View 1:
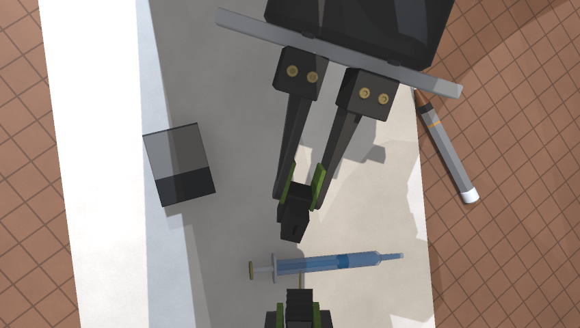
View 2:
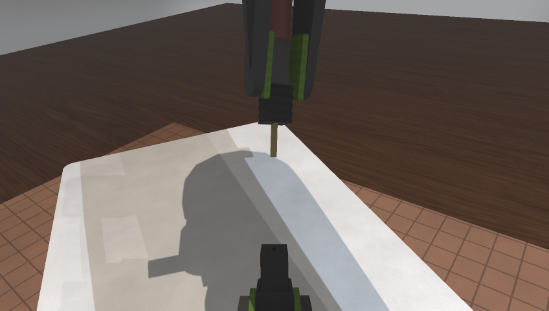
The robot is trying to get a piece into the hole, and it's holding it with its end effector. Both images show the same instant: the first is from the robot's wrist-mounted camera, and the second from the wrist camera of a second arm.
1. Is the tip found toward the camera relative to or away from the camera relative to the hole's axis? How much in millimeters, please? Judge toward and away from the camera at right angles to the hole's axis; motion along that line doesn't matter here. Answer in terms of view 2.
5.1 mm toward
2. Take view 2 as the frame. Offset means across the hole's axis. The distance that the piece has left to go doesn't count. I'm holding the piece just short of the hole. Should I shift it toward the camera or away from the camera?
I should shift it away from the camera.
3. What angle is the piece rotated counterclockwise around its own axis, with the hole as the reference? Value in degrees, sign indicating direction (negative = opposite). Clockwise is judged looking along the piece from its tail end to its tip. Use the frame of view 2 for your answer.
19
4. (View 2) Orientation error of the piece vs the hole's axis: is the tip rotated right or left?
left
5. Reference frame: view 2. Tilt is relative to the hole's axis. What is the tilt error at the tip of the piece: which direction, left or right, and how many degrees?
Left, 2°
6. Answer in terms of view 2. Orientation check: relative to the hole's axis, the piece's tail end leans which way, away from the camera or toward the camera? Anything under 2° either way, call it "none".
none
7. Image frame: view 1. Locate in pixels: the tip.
[300, 275]
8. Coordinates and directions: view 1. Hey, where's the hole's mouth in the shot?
[294, 230]
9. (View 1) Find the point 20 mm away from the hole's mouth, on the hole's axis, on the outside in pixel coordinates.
[295, 266]
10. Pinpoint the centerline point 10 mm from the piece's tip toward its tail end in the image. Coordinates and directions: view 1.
[299, 298]
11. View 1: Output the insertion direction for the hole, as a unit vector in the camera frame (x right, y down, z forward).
[0.00, -0.51, 0.86]
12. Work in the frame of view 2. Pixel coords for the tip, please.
[273, 156]
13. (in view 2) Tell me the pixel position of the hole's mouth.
[274, 248]
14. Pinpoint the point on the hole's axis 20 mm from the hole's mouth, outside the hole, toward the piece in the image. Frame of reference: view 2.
[273, 185]
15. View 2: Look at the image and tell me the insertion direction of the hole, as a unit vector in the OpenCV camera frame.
[0.01, 1.00, -0.03]
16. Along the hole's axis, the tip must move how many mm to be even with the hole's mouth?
29.0 mm
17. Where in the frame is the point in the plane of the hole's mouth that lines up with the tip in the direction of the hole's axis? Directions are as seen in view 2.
[274, 252]
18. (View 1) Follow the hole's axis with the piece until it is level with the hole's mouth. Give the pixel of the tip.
[298, 220]
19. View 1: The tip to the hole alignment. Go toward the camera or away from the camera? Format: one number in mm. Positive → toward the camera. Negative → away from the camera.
-4.9
